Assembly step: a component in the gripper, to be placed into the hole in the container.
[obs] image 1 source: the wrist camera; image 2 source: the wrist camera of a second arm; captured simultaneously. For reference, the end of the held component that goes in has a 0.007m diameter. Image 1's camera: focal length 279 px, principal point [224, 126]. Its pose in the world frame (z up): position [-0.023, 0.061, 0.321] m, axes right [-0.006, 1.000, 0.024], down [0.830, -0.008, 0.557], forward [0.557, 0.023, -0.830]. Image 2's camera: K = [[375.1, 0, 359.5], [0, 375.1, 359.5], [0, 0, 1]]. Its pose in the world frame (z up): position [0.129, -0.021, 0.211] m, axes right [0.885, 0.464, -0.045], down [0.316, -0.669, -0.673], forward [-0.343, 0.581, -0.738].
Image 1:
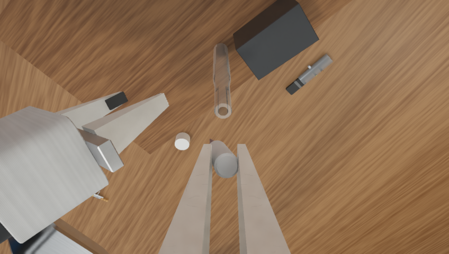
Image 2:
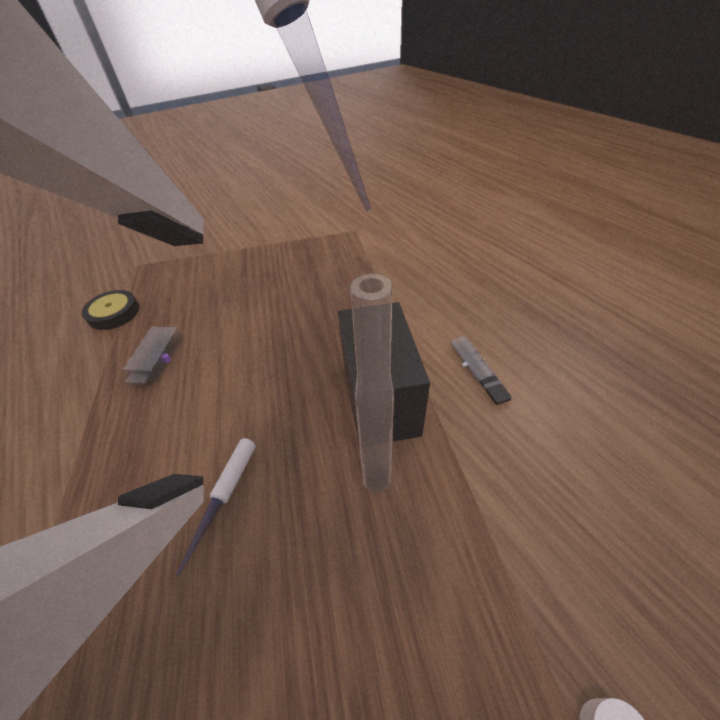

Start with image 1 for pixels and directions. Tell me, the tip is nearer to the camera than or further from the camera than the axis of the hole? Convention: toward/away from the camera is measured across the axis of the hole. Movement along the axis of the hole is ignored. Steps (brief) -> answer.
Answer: Image 1: tip at [210, 139], hole at [223, 111]
Image 2: tip at [368, 209], hole at [371, 285]
Let g be the gap along the axis, d the offset away from image 1's camera, and s the offset to the right in image 1
s ≈ -9.0 mm
In image 1 it looks 18.7 mm out along the axis: 0.51 g + 0.86 d + 0.04 s = 18.7
In image 2 it looks 17.8 mm out along the axis: 0.8 g - 0.28 d + 0.53 s = 17.8
Solving: g = 29.8 mm, d = 4.5 mm
Final answer: further
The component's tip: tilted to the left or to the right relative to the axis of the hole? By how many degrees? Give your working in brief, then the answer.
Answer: Tip at [210, 139]
50 mm back along its center line: [219, 153]
If it were straight, that would be at [208, 196]
The difference has a component of 10.7 px to the right
At about 1.96 px/mm, that's 10.7 / 1.96 = 5.5 mm
Its back end leans asin(5.5 / 50) = 6° that way, so its tip points to the left
Final answer: left, 6 deg
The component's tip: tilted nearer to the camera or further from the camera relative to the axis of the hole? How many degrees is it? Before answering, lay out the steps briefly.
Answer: If it were straight, the component would be seen about 37° from end-on
It's seen about 9° from end-on
Its back end leans 37 - 9 = 28° nearer to the camera, so its tip points further from the camera
Final answer: further, 28 deg
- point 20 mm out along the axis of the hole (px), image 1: [223, 126]
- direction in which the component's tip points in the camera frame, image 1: [-0.14, -0.09, 0.99]
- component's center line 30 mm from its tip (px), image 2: [310, 67]
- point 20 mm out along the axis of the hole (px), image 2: [369, 226]
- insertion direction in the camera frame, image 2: [0.05, 0.67, 0.74]
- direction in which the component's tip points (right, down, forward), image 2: [0.41, 0.81, 0.42]
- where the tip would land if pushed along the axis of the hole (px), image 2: [371, 306]
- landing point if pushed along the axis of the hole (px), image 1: [211, 116]
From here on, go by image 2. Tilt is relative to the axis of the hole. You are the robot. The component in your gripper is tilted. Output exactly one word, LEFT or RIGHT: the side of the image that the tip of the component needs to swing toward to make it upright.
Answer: LEFT
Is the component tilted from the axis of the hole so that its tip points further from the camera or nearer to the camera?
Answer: nearer
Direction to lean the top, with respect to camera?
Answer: Toward the camera.
